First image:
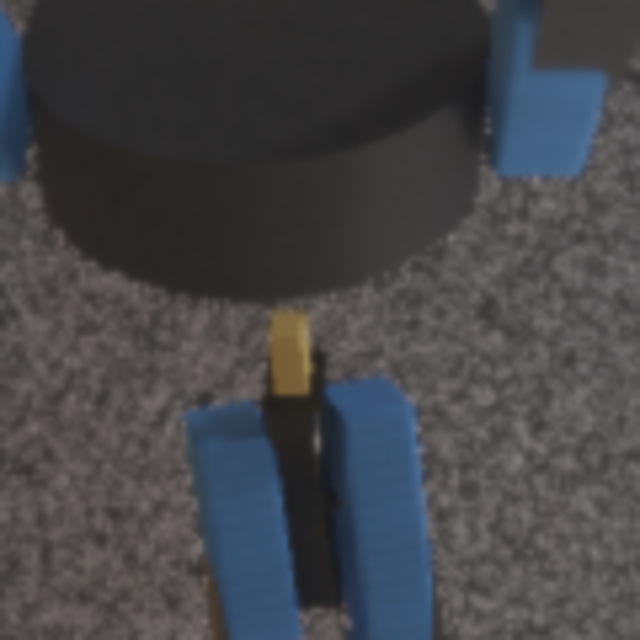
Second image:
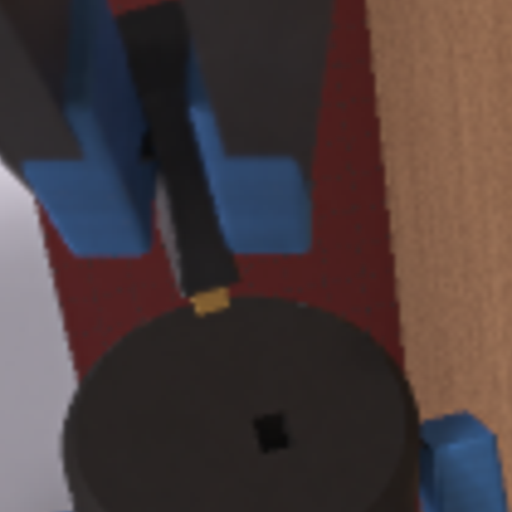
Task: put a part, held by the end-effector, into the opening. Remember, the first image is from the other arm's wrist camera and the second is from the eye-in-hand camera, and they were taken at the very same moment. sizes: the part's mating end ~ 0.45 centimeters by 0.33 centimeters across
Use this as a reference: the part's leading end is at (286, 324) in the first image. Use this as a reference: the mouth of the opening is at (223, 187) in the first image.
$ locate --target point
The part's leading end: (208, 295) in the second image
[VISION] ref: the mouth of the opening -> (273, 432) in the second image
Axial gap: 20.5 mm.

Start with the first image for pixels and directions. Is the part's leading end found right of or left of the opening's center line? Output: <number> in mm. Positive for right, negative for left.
5.4
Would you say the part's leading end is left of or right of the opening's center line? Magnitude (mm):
5.4 mm right
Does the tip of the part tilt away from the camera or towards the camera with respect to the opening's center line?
away
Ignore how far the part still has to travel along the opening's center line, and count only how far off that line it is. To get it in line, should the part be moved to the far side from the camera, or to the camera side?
To the camera side, 3.4 mm.
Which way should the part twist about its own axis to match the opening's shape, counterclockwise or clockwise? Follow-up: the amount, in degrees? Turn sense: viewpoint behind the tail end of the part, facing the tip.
Unclear from this view: probably between 15° clockwise and 21° counterclockwise. A closer look or another angle would help.
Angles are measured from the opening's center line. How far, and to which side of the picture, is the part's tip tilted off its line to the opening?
3° to the left
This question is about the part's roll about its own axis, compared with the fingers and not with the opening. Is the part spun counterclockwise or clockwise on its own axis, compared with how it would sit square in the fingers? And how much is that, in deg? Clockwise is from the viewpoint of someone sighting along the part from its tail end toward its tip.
Unclear from this view: probably between 12° counterclockwise and 48° counterclockwise. A closer look or another angle would help.
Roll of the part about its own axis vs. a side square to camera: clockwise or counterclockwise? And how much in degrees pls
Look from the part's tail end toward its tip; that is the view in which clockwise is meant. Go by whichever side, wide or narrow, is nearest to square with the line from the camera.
Can't tell exactly from this view: probably between 18° clockwise and 24° counterclockwise. A closer look or another angle would help.
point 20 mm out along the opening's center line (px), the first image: (234, 346)
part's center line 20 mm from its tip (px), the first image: (304, 470)
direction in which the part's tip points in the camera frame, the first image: [-0.04, -0.78, -0.62]
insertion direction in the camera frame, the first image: [0.02, -0.72, -0.69]
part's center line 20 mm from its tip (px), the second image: (183, 169)
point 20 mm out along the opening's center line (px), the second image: (264, 315)
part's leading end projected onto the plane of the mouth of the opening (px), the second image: (222, 415)
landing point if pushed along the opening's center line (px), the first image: (280, 162)
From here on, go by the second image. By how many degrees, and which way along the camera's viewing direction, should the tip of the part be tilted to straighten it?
6° toward the camera
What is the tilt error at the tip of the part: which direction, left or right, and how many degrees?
Right, 3°
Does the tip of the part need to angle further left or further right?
Further left
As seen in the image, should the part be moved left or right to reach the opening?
Right
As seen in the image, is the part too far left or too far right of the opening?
Too far left
